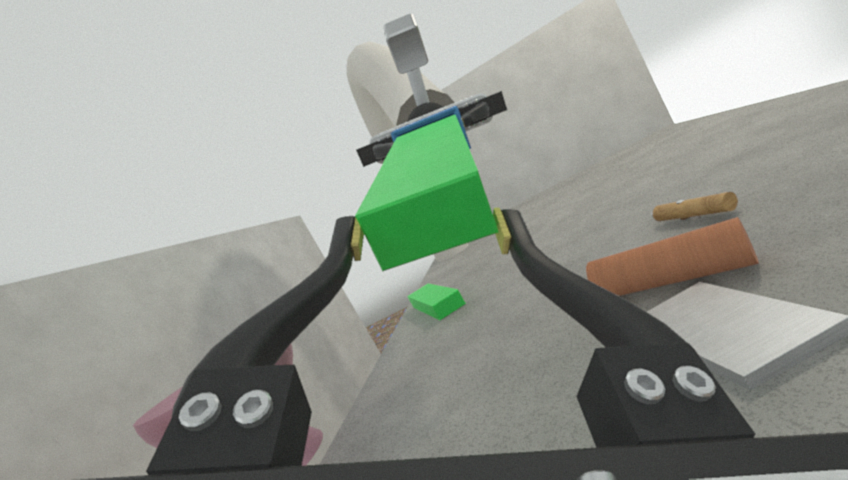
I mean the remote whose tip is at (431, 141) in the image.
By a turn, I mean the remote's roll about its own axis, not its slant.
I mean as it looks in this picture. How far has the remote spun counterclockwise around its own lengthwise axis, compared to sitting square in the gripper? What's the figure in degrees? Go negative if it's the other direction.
19.6

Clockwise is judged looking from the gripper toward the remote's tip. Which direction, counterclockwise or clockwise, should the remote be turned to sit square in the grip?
Clockwise

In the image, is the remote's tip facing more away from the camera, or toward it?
Away

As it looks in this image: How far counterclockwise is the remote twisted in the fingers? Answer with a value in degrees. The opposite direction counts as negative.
19.6
